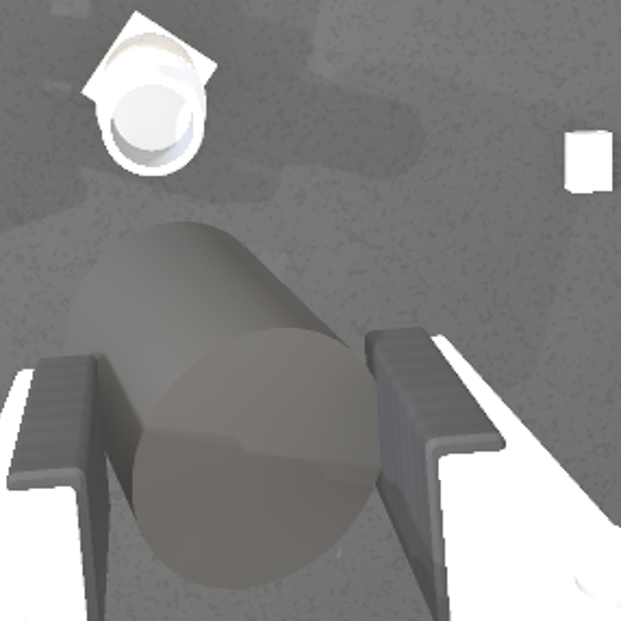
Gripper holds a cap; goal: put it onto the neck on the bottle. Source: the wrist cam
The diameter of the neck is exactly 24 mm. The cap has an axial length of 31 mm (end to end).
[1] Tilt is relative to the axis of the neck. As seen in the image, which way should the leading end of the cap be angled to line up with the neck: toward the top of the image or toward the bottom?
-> bottom
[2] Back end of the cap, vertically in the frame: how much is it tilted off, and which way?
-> 5.0°, down
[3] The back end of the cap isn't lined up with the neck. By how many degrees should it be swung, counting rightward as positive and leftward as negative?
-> -17.4°
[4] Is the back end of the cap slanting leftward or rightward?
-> It slants rightward.
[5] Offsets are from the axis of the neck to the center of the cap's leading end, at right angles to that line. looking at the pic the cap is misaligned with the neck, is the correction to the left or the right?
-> to the left
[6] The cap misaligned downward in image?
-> Yes
